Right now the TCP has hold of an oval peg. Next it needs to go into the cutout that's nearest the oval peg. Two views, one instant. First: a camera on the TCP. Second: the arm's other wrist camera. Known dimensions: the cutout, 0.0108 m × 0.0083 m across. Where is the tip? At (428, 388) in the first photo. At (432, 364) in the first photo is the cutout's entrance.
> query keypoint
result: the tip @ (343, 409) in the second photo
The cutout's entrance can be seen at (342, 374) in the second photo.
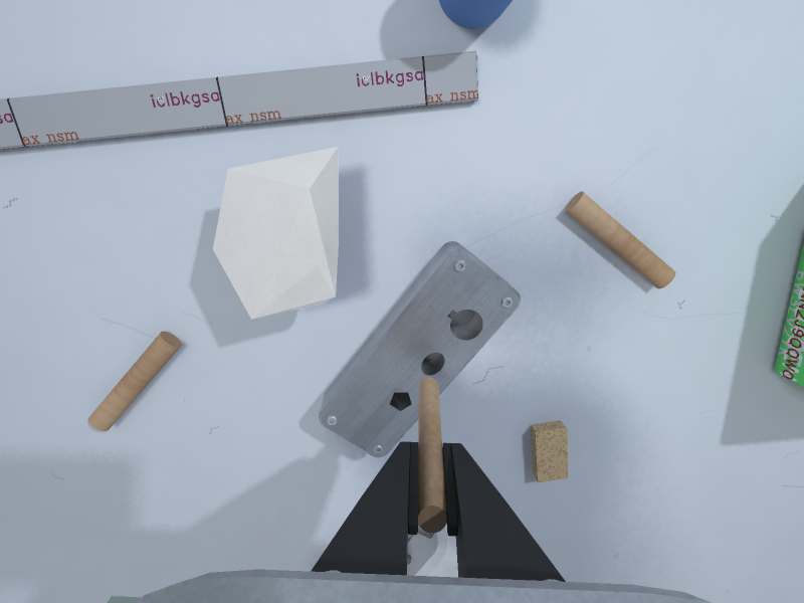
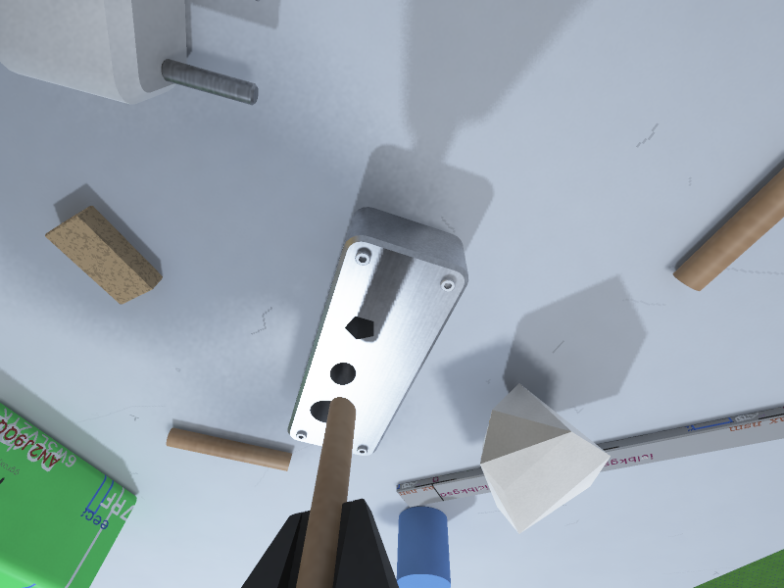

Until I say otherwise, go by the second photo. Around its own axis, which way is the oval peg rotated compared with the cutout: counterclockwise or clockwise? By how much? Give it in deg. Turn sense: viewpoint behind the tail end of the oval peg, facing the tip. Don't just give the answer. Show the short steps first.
Across its tip, its midline runs from (331, 412) to (354, 406)
Matched to the cutout, that would run from (331, 406) to (354, 412)
So it's rolled about 38° counterclockwise
So: Counterclockwise, 38°
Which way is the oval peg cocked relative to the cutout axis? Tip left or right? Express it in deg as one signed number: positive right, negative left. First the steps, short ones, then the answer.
Tip at (343, 409)
30 mm back along its center line: (328, 508)
If it were straight, that would be at (323, 518)
The difference has a component of 3.0 px right
At about 4.52 px/mm, that's 3.0 / 4.52 = 0.7 mm
Its tail end leans asin(0.7 / 30) = 1° that way, so its tip points left
So: -1
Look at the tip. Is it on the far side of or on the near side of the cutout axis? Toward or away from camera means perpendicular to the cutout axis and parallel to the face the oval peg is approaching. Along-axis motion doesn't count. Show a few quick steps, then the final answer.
The second photo: tip at (343, 409), cutout at (342, 374)
The first photo: tip at (428, 388), cutout at (432, 364)
Let g be the gap along the axis, d the offset away from the second photo's camera, and s the offset to the right in the second photo
s ≈ 2.0 mm
In the second photo it looks 9.6 mm out along the axis: 0.74 g + 0.67 d - 0.01 s = 9.6
In the first photo it looks 8.0 mm out along the axis: 0.46 g - 0.63 d - 0.63 s = 8.0
Solving: g = 15.8 mm, d = -3.1 mm
So: Near side
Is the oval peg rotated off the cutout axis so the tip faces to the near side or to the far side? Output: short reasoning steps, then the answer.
Tip at (343, 409)
30 mm back along its center line: (328, 508)
If it were straight, that would be at (323, 518)
The difference has a component of 9.1 px to the near side
At about 2.19 px/mm, that's 9.1 / 2.19 = 4.2 mm
Its tail end leans asin(4.2 / 30) = 8° that way, so its tip points to the far side
So: Far side
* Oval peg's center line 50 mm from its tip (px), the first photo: (432, 507)
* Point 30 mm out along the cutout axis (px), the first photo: (443, 405)
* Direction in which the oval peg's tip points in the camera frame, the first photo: [0.04, -0.41, 0.91]
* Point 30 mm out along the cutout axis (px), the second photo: (326, 460)
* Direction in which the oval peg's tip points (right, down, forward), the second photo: [0.00, -0.48, 0.88]
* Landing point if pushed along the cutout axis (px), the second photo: (350, 368)
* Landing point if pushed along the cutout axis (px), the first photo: (424, 368)
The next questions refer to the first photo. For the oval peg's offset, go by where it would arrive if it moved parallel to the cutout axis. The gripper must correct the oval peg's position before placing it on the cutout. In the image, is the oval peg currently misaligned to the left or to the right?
To the left
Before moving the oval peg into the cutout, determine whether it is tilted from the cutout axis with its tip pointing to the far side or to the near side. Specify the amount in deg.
Near side, 5°
